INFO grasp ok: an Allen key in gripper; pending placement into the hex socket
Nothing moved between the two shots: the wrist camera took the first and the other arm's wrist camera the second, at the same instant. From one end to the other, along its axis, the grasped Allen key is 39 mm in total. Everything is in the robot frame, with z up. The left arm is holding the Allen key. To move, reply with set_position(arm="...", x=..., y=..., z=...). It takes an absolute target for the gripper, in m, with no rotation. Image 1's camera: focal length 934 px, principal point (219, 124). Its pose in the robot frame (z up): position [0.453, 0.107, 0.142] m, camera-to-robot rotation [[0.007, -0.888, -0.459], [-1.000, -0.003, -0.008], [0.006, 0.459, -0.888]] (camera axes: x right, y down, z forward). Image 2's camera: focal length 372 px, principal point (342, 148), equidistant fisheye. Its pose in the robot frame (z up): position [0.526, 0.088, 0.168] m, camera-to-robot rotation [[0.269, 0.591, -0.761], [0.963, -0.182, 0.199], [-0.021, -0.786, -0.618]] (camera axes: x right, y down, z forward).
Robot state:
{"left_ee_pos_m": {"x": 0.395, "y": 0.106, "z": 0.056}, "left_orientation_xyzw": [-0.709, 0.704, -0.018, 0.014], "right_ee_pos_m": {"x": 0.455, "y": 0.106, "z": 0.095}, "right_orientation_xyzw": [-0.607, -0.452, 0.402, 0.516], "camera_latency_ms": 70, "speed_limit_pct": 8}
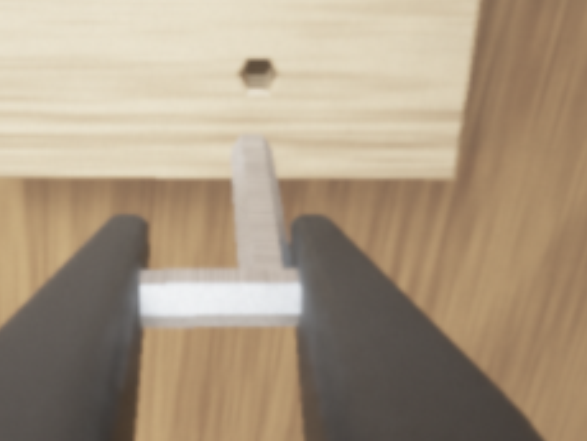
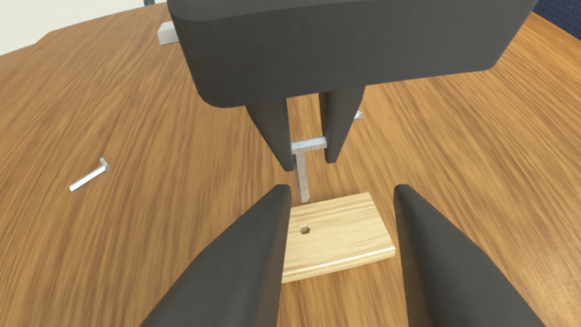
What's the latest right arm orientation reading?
[-0.607, -0.452, 0.402, 0.516]

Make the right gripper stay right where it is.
set_position(arm="right", x=0.455, y=0.106, z=0.095)
